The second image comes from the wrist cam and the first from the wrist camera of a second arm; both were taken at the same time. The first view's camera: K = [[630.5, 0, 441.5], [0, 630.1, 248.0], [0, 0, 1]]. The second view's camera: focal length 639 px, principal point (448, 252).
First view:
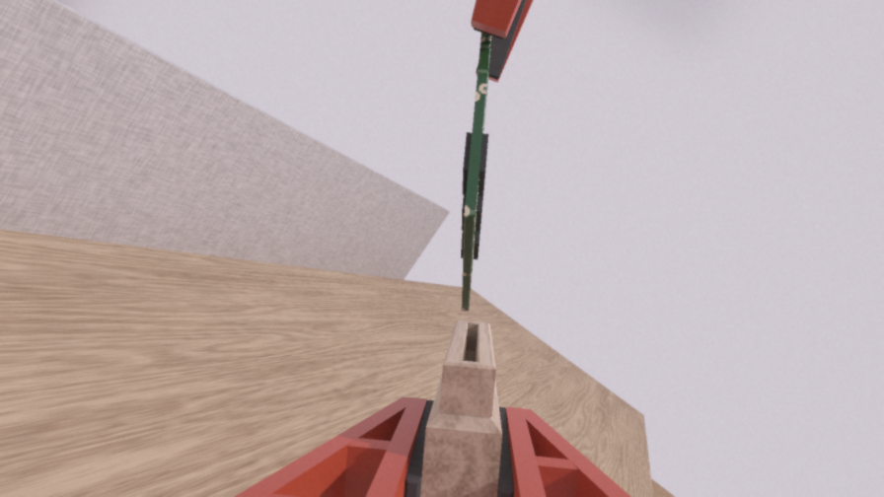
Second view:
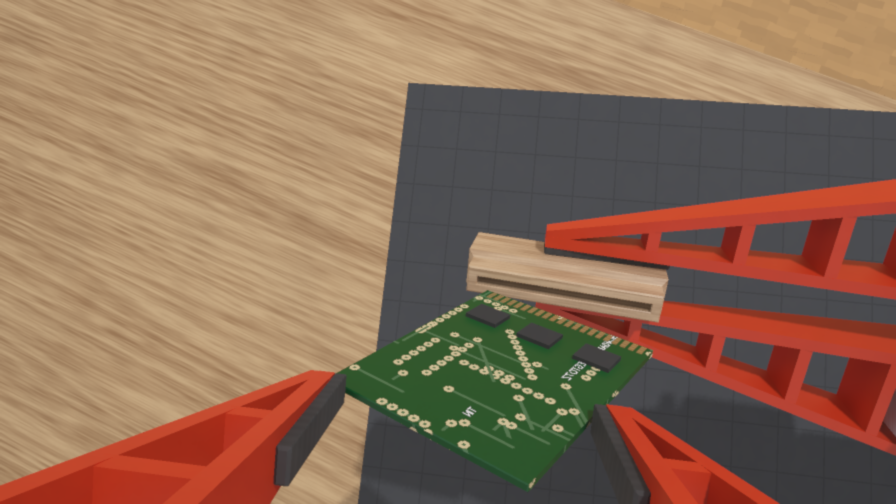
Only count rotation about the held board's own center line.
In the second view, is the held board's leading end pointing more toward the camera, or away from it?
Away
